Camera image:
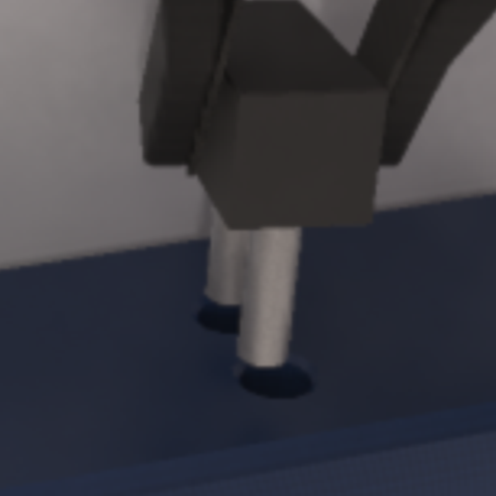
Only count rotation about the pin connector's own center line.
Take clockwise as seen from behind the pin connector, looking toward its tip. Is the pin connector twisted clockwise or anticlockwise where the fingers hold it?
Anticlockwise
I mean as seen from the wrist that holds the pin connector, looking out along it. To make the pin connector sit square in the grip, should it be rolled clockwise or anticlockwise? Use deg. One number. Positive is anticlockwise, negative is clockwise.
-6
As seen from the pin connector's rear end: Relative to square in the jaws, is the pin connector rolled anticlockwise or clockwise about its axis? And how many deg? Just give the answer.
6 degrees anticlockwise
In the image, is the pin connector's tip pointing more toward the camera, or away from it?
Away
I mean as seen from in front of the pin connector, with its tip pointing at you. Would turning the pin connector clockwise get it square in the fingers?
No
